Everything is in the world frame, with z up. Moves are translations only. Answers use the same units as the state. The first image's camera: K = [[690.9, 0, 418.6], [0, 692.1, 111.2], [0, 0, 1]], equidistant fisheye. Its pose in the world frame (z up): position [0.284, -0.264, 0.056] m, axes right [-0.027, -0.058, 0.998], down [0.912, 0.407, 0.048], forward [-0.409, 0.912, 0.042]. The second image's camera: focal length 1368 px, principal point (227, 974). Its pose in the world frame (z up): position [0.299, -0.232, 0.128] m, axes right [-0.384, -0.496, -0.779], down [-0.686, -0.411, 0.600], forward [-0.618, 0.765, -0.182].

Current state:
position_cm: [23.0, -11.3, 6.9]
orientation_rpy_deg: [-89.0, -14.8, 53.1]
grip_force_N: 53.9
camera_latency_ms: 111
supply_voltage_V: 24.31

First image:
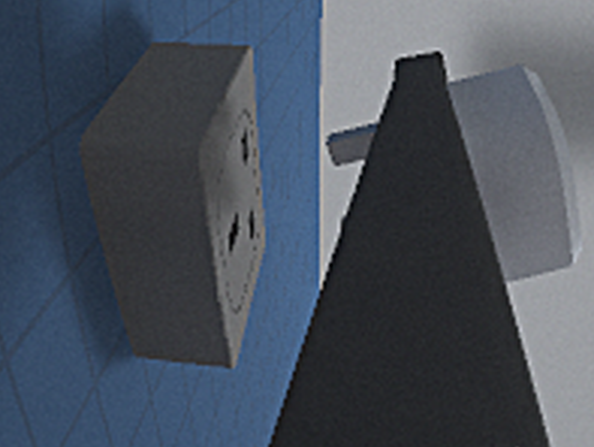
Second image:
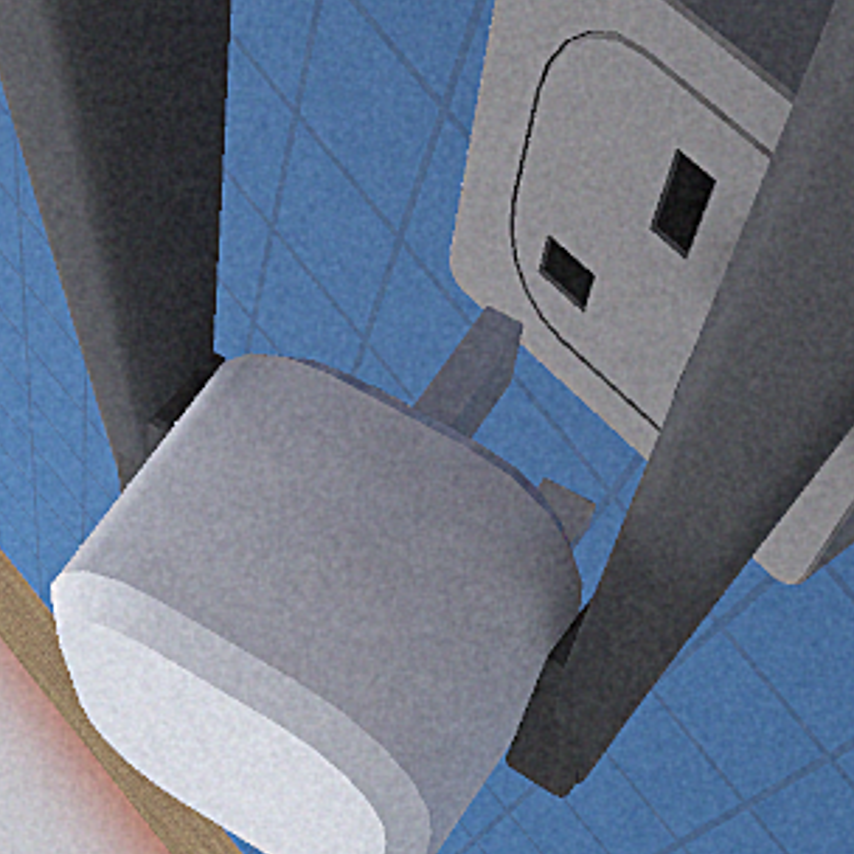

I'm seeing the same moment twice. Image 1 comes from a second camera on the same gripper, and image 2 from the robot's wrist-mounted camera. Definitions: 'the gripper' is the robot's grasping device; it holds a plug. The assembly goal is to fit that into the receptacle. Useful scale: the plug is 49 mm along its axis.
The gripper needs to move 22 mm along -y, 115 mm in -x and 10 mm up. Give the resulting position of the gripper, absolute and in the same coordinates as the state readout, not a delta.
[11.5, -13.5, 7.9]
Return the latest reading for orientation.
[-89.0, -14.8, 53.1]
